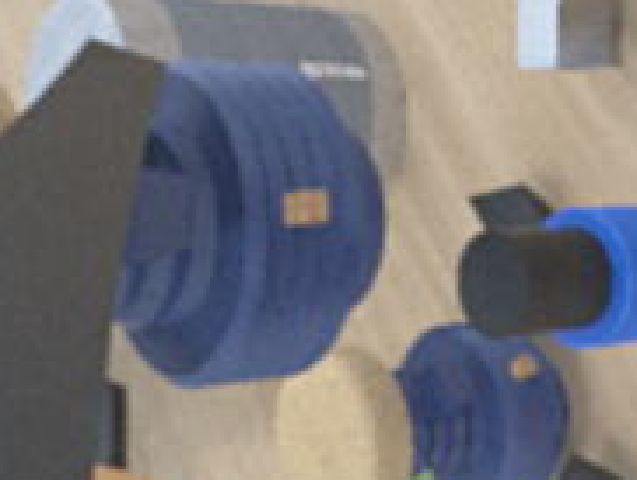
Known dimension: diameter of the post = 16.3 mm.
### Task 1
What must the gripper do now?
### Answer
Move the gripped attachment 11 mm toward the bottom of the picture and 11 mm nearer to the camera. Then slide it straight on.
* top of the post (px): (491, 284)
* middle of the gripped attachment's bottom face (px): (329, 219)
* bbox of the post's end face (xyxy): [456, 229, 530, 339]
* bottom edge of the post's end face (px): (494, 339)
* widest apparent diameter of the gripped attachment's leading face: 193 px
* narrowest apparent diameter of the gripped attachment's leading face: 110 px
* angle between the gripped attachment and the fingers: 57°
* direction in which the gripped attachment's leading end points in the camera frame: [0.79, -0.03, 0.62]
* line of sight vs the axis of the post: 48°
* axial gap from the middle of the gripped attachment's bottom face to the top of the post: 21 mm
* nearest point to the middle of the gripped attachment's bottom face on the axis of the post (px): (380, 293)
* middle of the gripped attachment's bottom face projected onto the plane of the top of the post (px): (439, 215)
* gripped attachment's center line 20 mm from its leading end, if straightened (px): (208, 223)
